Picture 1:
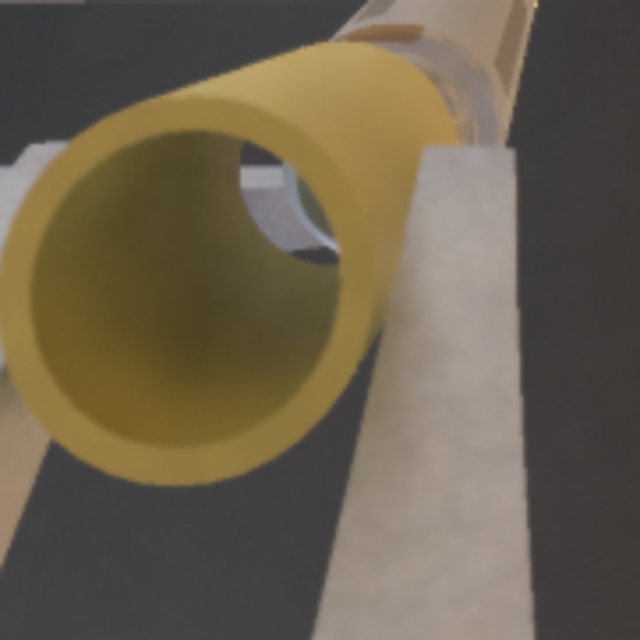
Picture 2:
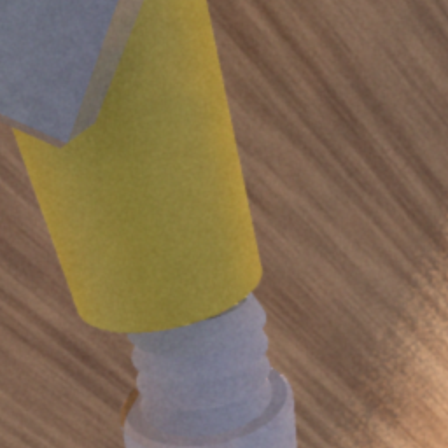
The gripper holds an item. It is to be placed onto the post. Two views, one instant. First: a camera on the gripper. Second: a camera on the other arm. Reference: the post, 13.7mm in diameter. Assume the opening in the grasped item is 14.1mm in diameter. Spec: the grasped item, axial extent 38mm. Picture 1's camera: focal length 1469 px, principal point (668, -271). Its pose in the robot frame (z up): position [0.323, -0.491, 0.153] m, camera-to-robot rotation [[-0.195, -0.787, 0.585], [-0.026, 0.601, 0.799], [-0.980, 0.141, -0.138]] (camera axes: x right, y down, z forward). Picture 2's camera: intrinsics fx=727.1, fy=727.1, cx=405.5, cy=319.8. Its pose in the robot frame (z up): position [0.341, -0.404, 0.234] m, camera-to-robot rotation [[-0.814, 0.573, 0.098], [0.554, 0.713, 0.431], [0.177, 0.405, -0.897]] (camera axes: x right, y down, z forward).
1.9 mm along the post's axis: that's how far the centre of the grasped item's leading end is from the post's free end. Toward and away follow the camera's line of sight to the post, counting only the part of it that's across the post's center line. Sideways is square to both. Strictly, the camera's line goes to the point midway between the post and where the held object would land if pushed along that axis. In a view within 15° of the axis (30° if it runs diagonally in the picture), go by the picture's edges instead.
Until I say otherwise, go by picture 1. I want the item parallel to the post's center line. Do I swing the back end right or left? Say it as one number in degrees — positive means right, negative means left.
4

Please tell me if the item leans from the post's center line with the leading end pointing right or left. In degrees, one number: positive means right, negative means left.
4

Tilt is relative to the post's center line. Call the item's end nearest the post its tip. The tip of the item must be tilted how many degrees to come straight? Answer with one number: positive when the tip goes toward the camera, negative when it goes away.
+5°

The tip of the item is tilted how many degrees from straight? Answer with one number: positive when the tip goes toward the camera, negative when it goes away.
-5°

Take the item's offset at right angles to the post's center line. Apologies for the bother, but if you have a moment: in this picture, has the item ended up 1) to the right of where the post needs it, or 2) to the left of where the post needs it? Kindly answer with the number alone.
2

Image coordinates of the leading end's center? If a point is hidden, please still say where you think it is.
(339, 163)

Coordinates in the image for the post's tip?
(370, 176)

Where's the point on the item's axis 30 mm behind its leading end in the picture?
(229, 252)

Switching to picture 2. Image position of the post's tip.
(194, 296)

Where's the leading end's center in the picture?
(172, 288)

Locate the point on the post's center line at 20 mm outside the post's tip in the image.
(166, 89)

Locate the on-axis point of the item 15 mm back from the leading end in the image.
(129, 133)

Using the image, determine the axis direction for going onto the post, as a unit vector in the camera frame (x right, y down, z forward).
[-0.02, 0.88, 0.48]

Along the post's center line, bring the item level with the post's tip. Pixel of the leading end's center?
(175, 305)

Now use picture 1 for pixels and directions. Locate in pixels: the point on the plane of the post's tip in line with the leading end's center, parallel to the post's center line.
(343, 157)

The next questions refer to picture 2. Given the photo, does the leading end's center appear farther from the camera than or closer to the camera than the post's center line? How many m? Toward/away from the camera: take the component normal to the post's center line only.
closer, 0.0014 m
